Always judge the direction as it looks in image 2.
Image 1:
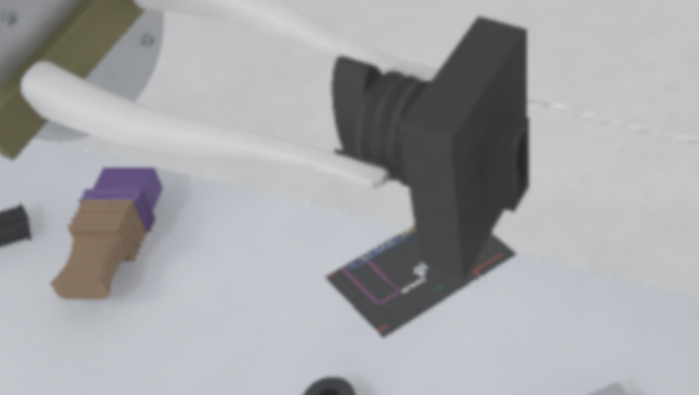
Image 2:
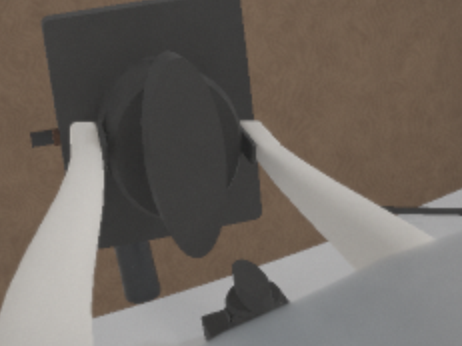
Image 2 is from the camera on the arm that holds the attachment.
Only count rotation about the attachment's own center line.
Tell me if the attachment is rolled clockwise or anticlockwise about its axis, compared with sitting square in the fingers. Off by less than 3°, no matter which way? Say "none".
anticlockwise
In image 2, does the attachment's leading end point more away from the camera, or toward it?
away
